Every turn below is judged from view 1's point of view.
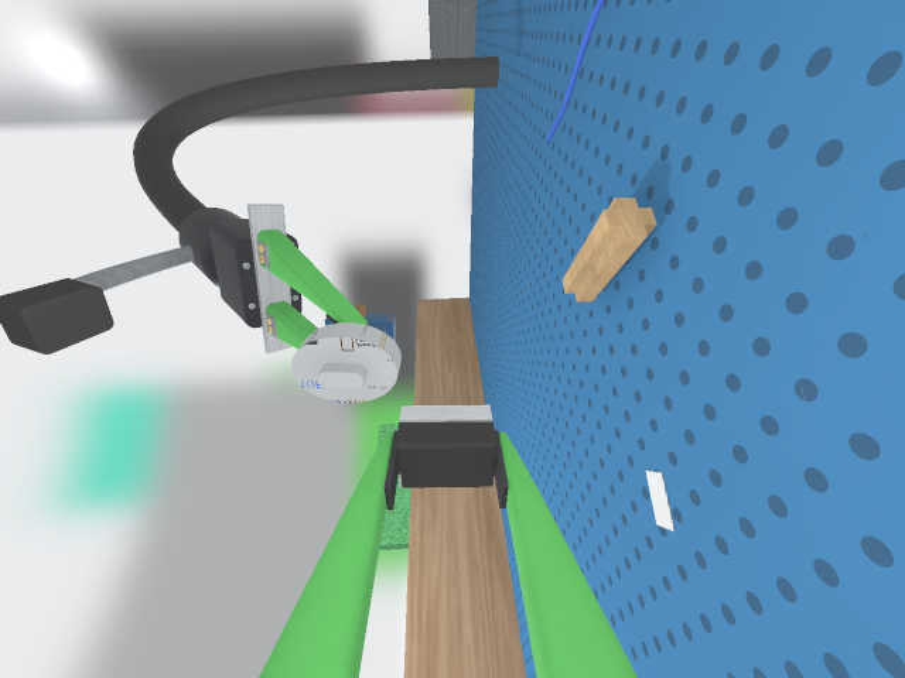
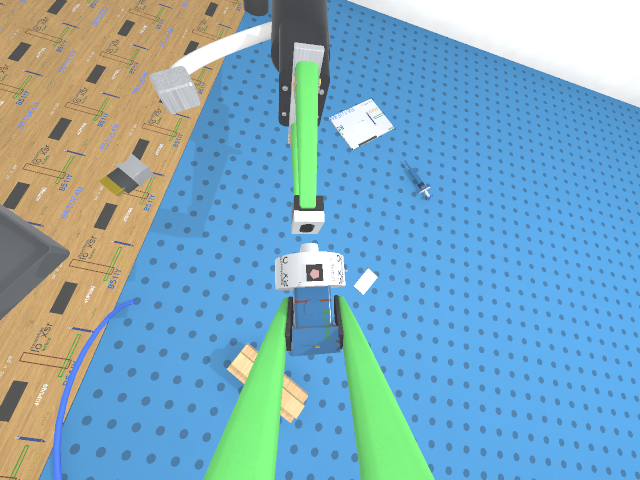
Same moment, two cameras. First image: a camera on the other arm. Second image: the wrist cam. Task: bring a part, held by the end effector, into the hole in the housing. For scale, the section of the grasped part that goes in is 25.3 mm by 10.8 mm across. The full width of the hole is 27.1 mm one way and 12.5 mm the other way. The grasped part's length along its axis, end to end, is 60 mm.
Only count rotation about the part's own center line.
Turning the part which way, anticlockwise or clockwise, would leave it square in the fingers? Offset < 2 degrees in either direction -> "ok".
clockwise
